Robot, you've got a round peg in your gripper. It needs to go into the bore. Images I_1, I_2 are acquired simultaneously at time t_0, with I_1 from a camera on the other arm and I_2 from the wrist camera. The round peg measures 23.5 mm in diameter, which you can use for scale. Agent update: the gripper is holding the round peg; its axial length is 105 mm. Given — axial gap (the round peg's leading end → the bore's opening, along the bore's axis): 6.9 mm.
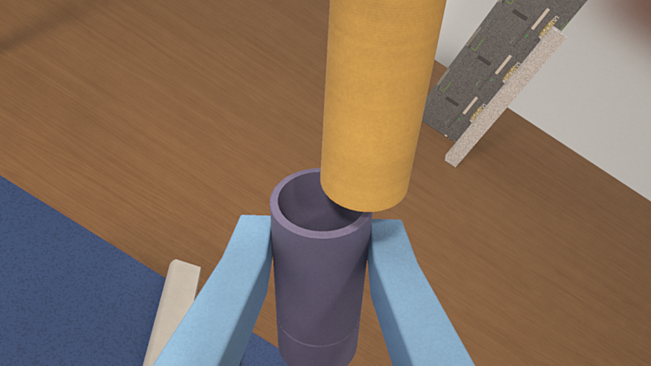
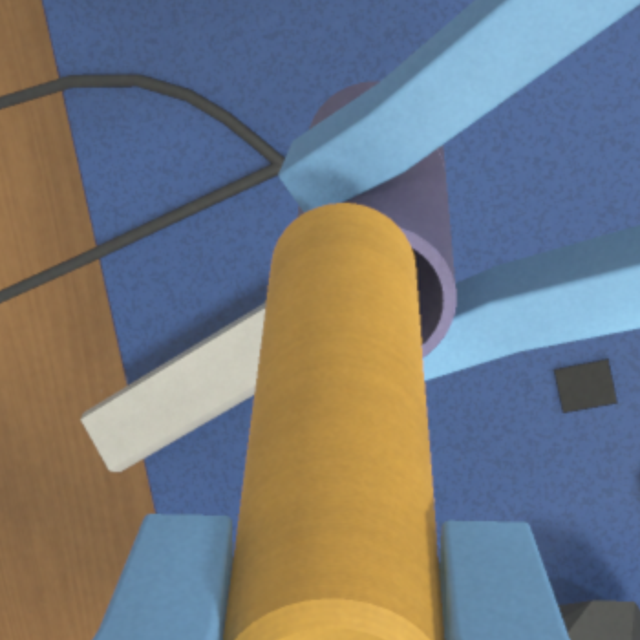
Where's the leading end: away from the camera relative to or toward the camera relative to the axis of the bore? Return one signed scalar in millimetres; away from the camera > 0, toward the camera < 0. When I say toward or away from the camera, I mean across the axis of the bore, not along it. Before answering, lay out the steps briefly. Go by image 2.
Image 2: leading end at (343, 265), bore at (371, 301)
Image 1: leading end at (363, 185), bore at (321, 199)
Let g be the gap along the axis, d the offset away from image 2's camera, and s the offset to the right in image 2
s ≈ -5.0 mm
In image 2 it looks -5.8 mm out along the axis: 0.47 g + 0.88 d + 0.02 s = -5.8
In image 1 it looks 4.0 mm out along the axis: 0.74 g + 0.38 d - 0.56 s = 4.0
Solving: g = 6.8 mm, d = -10.1 mm
Answer: -10.1

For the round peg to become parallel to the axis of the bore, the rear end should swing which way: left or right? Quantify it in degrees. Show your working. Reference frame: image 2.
Leading end at (343, 265)
50 mm back along its center line: (339, 422)
If it were straight, that would be at (333, 433)
The difference has a component of 5.5 px right
At about 7.47 px/mm, that's 5.5 / 7.47 = 0.7 mm
Its rear end leans asin(0.7 / 50) = 1° that way, so its leading end points left
Answer: left, 1 deg

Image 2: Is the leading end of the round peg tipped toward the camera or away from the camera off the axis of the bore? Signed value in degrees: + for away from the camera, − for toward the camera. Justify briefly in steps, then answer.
If it were straight, the round peg would be seen about 27° from end-on
It's seen about 24° from end-on
Its rear end leans 27 - 24 = 3° toward the camera, so its leading end points away from the camera
Answer: 3
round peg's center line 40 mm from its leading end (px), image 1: (380, 52)
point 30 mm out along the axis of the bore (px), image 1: (324, 109)
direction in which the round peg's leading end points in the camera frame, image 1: [-0.04, 0.74, 0.67]
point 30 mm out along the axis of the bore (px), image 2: (370, 393)
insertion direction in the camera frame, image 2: [0.02, -0.55, 0.83]
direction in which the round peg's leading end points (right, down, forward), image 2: [0.00, -0.52, 0.85]
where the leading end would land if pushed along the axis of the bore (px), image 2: (344, 247)
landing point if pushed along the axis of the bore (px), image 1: (361, 204)
